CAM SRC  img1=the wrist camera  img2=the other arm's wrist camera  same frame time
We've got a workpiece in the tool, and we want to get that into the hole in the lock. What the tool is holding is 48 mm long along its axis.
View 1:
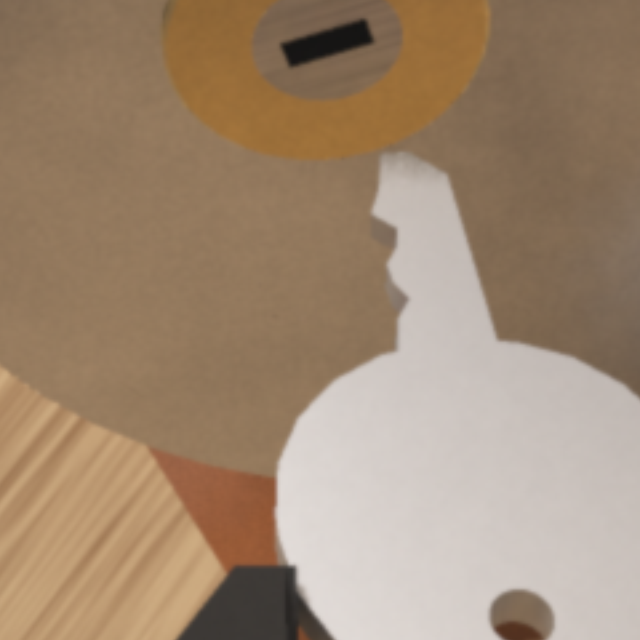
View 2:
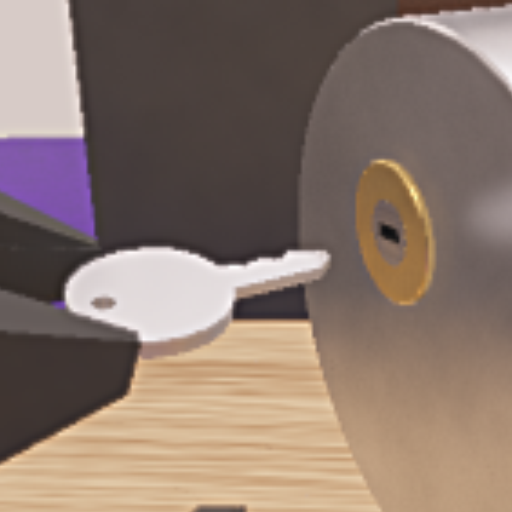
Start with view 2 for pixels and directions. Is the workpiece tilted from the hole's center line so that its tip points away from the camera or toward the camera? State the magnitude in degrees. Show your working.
If it were straight, the workpiece would be seen about 66° from end-on
It's seen about 63° from end-on
Its tail end leans 66 - 63 = 3° toward the camera, so its tip points away from the camera
=> away, 3°
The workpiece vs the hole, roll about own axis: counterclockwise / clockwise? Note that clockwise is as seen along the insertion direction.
clockwise
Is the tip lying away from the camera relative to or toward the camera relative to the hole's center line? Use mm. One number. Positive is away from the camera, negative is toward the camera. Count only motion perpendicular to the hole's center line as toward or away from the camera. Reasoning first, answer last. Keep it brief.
View 2: tip at (325,259), hole at (388,233)
View 1: tip at (393,164), hole at (327,43)
Let g be the gap along the axis, d the offset away from view 2's camera, and s the offset downward in view 2
s ≈ 2.3 mm
In view 2 it looks 12.6 mm out along the axis: 0.89 g + 0.46 d = 12.6
In view 1 it looks 3.7 mm across the axis (right is positive): -0.89 d + 0.46 s = 3.7
Solving: g = 15.7 mm, d = -3.0 mm
=> -3.0
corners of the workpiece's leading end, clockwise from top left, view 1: (380,154), (407,151), (405,175), (379,177)
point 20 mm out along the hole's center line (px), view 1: (353,202)
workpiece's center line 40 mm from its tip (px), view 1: (508,595)
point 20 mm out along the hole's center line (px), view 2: (296,252)
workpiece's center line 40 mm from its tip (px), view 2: (119,308)
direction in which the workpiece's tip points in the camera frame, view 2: [0.82, -0.16, 0.55]
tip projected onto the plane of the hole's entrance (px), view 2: (398,243)
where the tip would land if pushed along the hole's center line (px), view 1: (369,42)
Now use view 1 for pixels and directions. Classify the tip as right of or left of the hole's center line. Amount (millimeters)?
right, 3.6 mm
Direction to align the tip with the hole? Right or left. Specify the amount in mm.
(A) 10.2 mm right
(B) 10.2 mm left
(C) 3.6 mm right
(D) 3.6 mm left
D
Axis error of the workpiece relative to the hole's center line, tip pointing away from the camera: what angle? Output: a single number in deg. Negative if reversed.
0
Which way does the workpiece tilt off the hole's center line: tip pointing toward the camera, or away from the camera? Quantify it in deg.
0°
